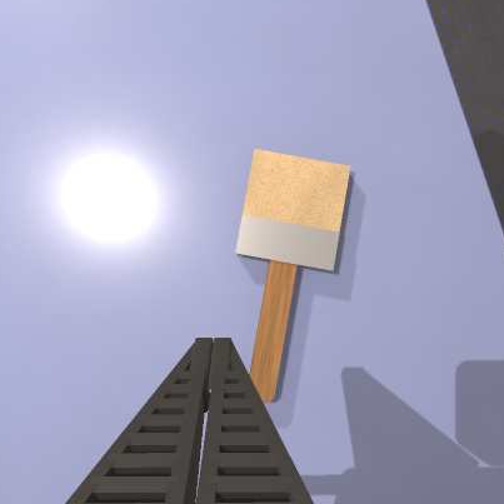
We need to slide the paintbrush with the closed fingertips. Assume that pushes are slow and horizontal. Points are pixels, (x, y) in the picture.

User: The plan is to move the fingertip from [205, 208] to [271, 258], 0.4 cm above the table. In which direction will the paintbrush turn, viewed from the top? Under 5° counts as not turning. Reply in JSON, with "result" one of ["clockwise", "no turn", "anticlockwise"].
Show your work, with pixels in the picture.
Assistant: In the picture, it goes mostly right.
The center of mass is at [285, 248].
The push's line passes below the center of mass.
Pushing right, below the center of mass, turns it counterclockwise.
Answer: {"result": "anticlockwise"}
